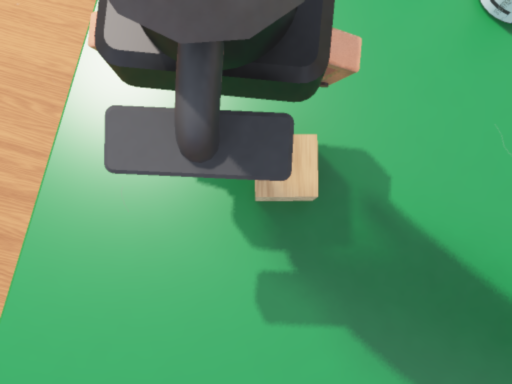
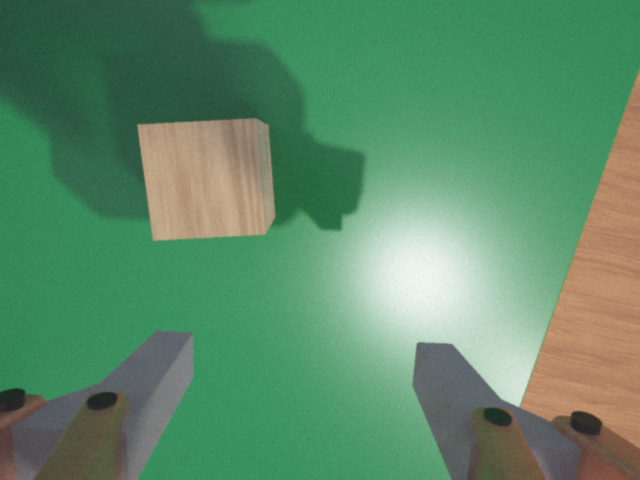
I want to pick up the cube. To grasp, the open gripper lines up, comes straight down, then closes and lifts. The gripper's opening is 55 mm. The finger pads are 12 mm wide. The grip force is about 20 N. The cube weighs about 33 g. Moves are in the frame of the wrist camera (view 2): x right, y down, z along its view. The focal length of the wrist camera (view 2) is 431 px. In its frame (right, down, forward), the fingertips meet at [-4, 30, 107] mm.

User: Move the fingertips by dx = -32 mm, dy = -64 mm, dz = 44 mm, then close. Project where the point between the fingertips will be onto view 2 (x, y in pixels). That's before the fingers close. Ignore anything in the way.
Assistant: [217, 143]

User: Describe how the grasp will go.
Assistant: It's held firmly, and lifts cleanly.

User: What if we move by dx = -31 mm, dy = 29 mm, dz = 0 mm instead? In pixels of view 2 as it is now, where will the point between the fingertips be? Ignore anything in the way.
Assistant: [180, 478]

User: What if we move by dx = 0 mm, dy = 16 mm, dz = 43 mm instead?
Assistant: [308, 373]

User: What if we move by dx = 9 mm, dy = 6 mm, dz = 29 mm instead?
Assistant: [335, 352]

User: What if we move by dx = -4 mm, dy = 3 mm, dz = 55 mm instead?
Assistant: [298, 327]

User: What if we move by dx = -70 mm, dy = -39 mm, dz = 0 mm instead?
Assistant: [22, 202]

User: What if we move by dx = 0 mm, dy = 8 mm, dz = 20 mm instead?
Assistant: [306, 367]

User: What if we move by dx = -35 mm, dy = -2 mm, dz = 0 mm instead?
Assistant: [165, 350]

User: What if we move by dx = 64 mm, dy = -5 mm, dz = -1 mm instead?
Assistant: [565, 343]
